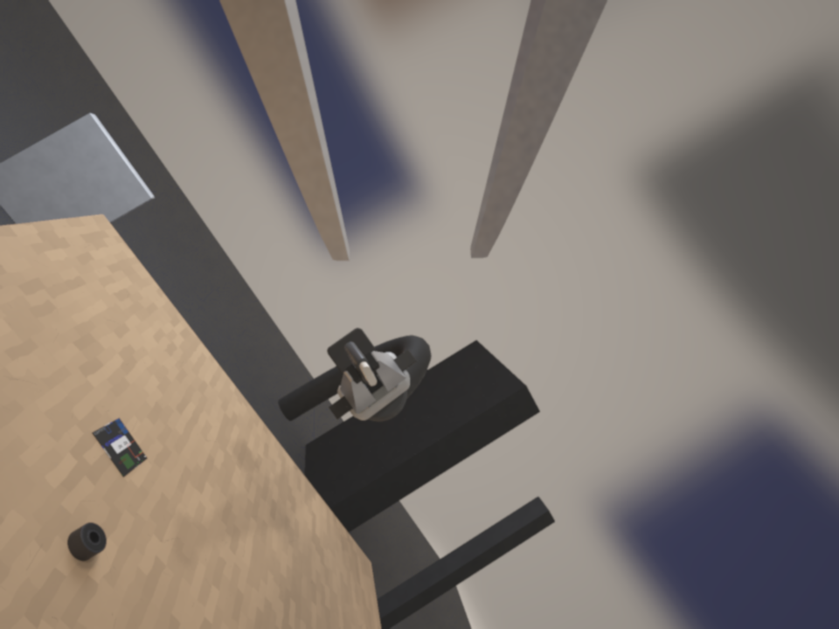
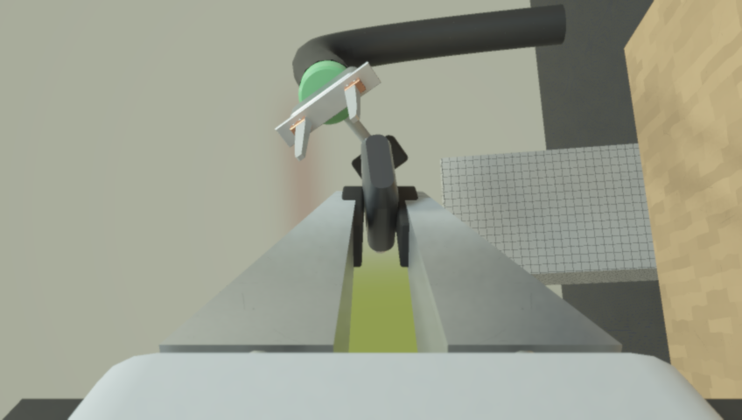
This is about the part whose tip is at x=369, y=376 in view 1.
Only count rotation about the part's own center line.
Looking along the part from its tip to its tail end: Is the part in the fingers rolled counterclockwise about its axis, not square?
no
